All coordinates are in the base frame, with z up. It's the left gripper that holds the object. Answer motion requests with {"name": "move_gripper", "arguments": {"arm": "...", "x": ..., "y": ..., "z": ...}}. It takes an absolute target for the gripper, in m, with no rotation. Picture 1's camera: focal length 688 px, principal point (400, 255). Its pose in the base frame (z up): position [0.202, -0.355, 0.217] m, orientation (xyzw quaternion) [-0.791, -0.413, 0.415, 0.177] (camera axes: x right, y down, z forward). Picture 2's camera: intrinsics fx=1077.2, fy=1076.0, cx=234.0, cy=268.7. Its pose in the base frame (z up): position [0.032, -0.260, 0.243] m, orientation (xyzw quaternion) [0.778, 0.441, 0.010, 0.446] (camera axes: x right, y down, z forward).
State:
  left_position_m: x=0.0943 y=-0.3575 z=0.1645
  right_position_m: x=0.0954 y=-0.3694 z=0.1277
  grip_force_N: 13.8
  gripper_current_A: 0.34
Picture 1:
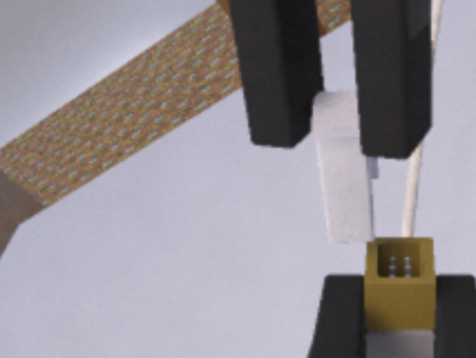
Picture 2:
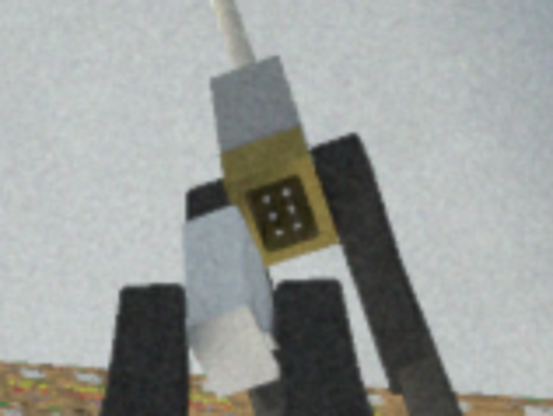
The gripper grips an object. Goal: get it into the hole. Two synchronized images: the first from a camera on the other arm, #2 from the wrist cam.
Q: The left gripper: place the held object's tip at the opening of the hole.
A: {"name": "move_gripper", "arguments": {"arm": "left", "x": 0.0990, "y": -0.3541, "z": 0.1549}}

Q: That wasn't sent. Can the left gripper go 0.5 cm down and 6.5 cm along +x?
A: {"name": "move_gripper", "arguments": {"arm": "left", "x": 0.1593, "y": -0.3575, "z": 0.1595}}
